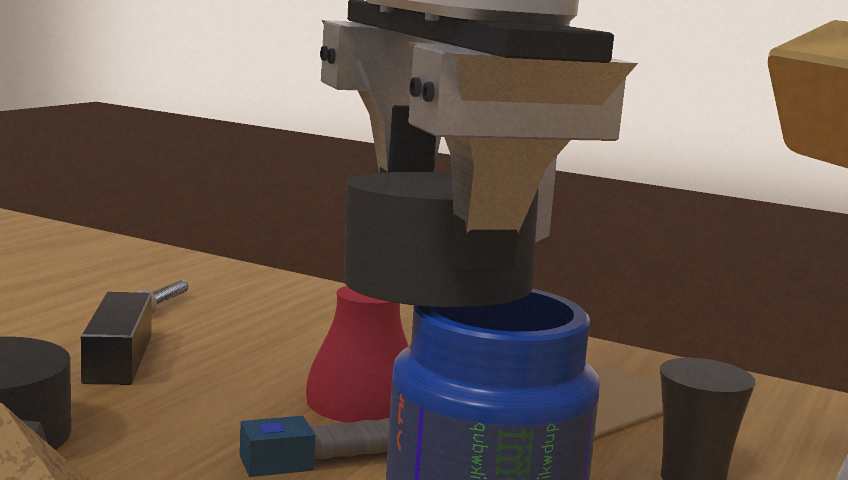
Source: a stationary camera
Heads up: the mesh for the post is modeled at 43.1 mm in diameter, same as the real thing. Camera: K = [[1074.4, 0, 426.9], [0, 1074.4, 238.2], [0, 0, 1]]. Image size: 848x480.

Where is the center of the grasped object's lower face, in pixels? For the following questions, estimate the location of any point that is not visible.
(437, 283)

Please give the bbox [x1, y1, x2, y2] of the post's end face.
[417, 283, 585, 335]

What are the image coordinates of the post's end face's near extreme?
(502, 334)

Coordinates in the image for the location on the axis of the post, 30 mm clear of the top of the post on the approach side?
(512, 187)

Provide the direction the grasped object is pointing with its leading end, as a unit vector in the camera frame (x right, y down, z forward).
[-0.04, 0.98, 0.19]

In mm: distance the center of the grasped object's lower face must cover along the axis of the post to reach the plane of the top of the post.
1.5 mm

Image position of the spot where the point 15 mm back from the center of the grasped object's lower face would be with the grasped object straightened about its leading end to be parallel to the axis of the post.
(441, 226)

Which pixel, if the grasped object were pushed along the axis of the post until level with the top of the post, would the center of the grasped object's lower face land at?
(437, 289)

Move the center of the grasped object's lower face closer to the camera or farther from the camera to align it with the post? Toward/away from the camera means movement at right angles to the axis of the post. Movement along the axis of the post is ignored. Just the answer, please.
Closer

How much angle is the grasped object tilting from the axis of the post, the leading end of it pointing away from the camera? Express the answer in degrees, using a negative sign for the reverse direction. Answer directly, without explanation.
-2.9

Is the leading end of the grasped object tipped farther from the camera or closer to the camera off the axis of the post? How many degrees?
2.9° closer

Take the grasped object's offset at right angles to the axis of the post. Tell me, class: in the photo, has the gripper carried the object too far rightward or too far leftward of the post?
It has carried it too far leftward.
